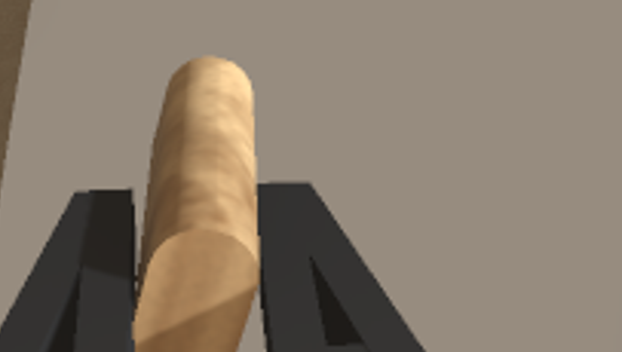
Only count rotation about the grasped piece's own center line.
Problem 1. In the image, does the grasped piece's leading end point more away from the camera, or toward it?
away

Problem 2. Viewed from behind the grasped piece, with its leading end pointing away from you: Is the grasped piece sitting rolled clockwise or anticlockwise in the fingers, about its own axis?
clockwise
